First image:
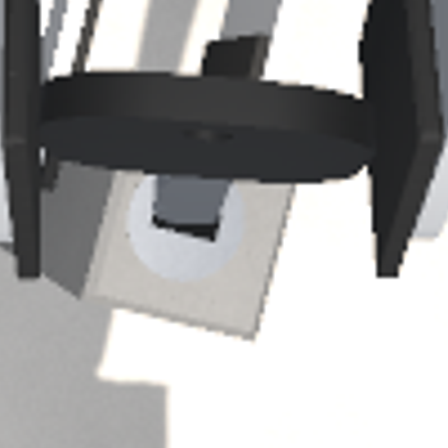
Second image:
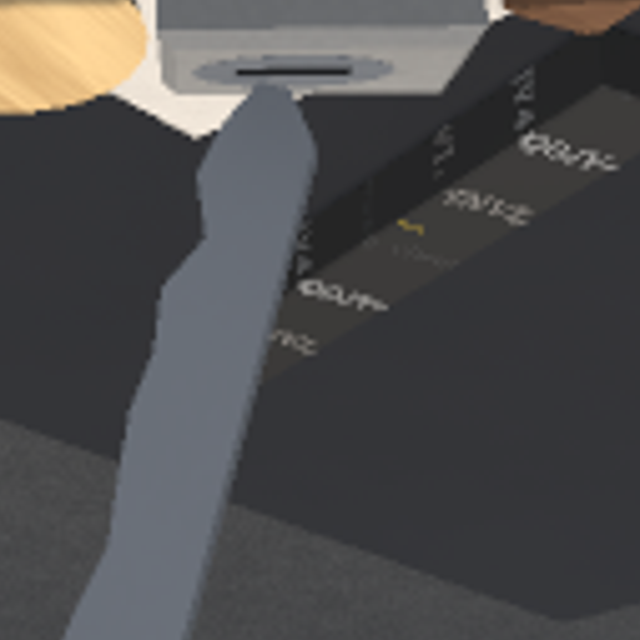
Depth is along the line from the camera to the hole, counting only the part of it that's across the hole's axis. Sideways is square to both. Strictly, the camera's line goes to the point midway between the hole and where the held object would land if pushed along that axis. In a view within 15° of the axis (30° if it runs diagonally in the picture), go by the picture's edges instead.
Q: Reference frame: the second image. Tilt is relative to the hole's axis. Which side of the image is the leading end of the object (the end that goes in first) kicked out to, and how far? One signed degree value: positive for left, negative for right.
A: -17°

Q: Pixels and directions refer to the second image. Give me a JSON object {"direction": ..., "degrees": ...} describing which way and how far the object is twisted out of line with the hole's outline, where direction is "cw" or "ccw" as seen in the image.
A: {"direction": "ccw", "degrees": 9}

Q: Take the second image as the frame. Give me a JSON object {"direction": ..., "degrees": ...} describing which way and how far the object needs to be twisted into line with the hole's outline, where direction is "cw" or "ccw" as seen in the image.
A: {"direction": "cw", "degrees": 9}

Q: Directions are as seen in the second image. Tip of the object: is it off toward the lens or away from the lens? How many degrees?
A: Away from the lens, 11°

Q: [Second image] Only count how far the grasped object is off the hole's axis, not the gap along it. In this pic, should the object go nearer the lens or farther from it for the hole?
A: Farther

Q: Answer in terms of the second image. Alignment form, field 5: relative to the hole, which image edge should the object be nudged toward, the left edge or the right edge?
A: Right edge

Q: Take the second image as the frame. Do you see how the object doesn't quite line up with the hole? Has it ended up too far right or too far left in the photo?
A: It's ended up too far left.

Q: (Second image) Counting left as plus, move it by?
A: -1.1 mm
